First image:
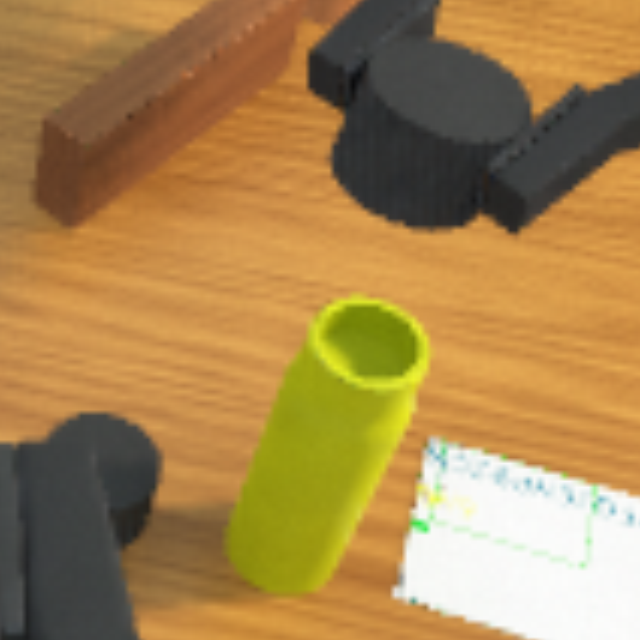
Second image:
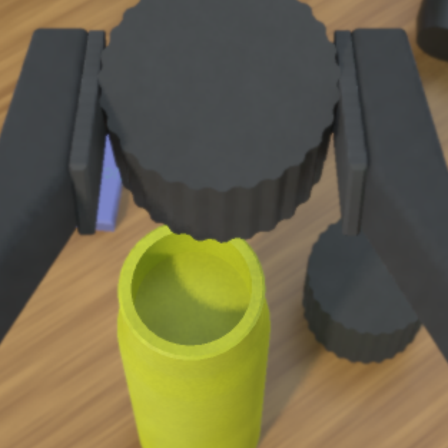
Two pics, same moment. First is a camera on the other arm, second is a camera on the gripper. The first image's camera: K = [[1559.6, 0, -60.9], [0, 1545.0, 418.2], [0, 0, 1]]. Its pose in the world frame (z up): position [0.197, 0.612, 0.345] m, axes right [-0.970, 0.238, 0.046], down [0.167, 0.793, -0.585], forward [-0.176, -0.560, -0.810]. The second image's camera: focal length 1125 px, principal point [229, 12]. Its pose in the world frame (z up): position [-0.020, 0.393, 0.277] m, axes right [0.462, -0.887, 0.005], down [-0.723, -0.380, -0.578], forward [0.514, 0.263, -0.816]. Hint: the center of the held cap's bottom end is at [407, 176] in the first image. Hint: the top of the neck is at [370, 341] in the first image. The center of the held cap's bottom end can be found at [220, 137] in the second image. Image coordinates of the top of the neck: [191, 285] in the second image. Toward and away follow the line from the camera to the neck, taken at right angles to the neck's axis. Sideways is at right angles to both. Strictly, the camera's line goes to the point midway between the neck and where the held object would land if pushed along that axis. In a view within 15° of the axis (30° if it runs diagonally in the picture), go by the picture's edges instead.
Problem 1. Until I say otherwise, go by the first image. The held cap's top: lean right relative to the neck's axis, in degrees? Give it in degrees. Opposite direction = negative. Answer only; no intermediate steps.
3
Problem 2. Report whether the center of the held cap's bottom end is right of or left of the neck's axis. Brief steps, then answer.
Lower end at [407, 176], neck at [370, 341]
Gap along the axis ≈ 48.3 mm
Pushed straight on, it lands at [343, 334]
Its miss has a component of 28.0 px left
Scale that way ≈ 4.74 px/mm
Offset = 28.0 / 4.74 = 5.9 mm
Answer: left
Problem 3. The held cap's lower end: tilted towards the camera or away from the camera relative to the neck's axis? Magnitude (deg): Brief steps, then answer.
If it were straight, the held cap would be seen about 48° from end-on
It's seen about 55° from end-on
Its top leans 55 - 48 = 7° away from the camera, so its lower end points towards the camera
Answer: towards, 7°
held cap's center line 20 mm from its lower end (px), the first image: [448, 94]
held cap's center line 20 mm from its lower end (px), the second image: [219, 79]
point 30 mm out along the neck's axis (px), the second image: [187, 212]
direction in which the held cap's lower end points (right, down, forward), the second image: [0.00, 0.47, 0.88]
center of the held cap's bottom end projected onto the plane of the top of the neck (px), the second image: [220, 269]
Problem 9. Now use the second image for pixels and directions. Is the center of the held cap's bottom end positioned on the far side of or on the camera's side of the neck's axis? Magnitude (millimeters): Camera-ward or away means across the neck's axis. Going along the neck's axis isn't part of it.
far side, 2.9 mm
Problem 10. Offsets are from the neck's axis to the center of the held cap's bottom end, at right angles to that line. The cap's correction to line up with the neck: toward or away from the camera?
Toward
